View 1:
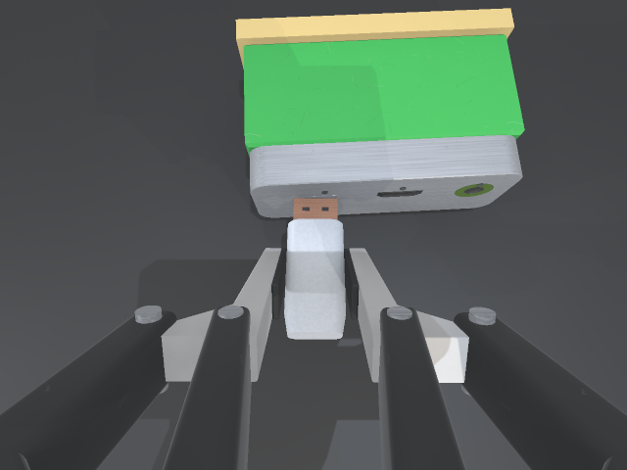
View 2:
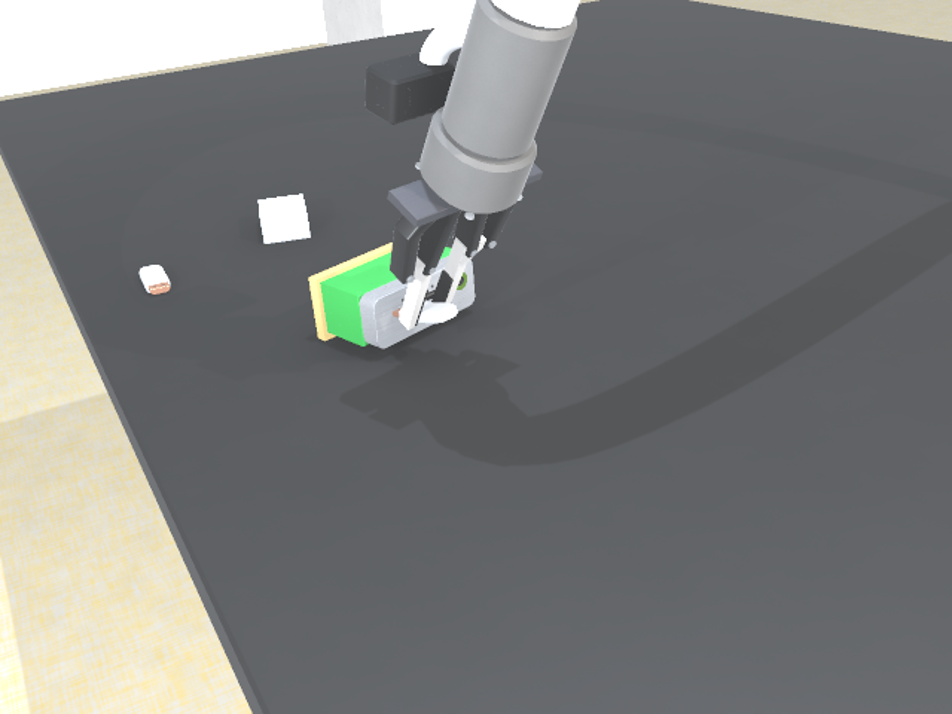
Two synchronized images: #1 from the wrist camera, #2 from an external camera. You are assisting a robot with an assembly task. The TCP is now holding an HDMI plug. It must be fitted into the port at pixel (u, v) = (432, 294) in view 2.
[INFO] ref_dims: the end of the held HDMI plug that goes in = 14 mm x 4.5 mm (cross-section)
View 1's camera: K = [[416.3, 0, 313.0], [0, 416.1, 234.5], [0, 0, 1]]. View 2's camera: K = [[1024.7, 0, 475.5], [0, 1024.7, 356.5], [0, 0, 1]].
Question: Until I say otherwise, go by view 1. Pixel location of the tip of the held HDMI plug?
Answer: (315, 201)

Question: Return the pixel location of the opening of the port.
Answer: (399, 194)

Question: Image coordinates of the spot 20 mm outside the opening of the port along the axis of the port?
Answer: (405, 253)

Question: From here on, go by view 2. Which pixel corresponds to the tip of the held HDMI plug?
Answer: (401, 311)

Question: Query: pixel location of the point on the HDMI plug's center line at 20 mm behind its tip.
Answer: (421, 312)

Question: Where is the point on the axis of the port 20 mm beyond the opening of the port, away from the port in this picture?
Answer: (455, 301)

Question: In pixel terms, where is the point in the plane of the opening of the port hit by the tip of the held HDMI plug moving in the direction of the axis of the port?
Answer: (400, 310)

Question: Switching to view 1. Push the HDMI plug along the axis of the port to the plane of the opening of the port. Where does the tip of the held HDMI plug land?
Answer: (315, 198)

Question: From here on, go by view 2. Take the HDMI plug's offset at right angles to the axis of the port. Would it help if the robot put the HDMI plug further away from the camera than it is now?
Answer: Yes

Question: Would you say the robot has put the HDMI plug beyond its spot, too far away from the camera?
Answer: No

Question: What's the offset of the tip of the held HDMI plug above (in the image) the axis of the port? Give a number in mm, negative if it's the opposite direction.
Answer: -16.2

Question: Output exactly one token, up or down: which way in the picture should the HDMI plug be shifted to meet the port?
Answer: up

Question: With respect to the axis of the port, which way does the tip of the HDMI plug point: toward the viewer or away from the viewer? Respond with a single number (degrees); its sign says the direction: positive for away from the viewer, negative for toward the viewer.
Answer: 11

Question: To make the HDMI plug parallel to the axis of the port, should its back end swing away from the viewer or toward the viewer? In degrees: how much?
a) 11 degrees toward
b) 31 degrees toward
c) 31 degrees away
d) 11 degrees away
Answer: d

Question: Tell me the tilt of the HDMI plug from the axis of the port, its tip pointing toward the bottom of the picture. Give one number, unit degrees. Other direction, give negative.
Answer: 10

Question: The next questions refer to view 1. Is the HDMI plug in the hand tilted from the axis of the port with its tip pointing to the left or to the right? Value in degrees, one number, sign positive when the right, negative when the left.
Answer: 1

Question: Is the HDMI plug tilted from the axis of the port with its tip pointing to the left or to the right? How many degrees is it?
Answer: 1 degree right
